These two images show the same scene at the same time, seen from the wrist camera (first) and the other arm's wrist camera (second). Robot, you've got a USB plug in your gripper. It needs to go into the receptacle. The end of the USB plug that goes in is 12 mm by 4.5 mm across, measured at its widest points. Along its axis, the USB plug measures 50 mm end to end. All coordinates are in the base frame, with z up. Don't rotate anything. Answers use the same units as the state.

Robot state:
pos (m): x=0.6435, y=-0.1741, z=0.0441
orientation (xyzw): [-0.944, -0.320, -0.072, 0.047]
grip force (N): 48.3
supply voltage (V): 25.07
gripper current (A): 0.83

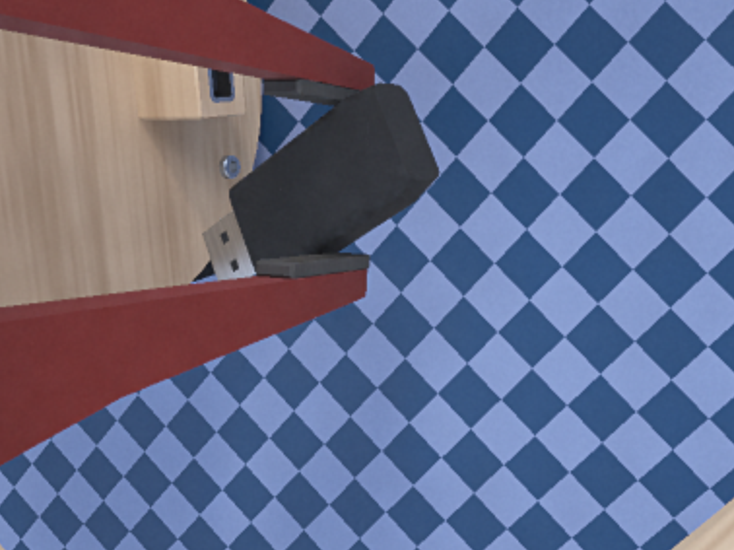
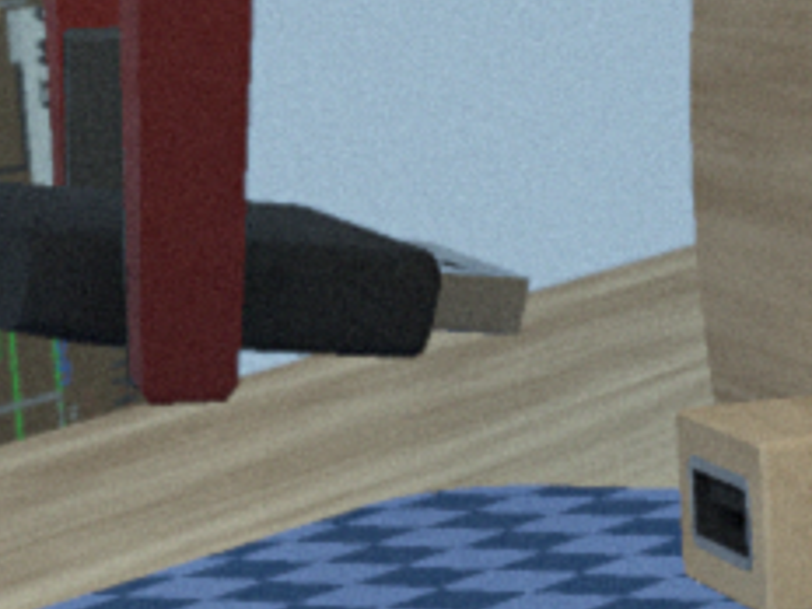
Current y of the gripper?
-0.1741
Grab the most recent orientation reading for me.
[-0.944, -0.320, -0.072, 0.047]
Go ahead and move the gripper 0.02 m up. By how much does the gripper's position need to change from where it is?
x=0.0000, y=0.0000, z=0.0200
